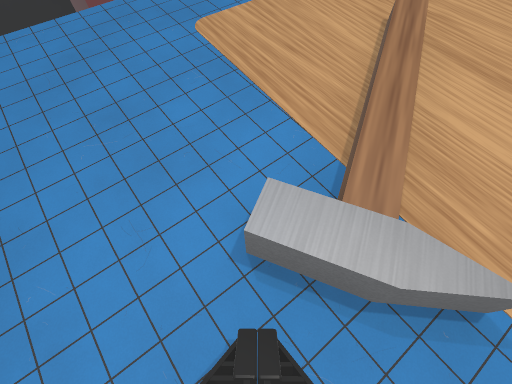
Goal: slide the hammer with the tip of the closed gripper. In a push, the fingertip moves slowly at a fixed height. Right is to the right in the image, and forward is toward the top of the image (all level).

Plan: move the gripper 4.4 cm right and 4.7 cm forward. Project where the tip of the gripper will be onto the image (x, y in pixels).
[351, 225]

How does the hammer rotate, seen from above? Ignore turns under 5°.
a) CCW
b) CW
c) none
c

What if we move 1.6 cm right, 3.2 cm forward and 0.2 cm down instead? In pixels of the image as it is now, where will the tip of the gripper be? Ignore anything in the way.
[293, 256]
